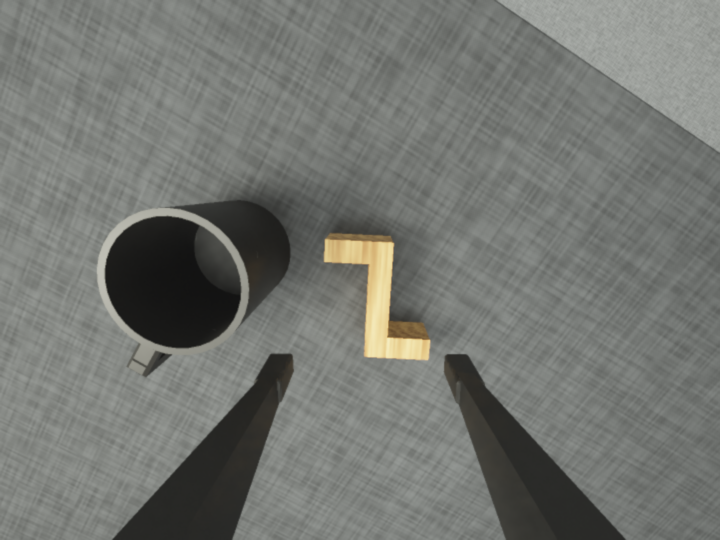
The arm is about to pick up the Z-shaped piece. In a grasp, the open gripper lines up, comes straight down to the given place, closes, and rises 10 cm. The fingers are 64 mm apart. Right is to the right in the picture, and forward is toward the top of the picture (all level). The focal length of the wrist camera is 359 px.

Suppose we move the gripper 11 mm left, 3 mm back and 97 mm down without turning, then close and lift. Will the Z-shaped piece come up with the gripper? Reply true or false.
true
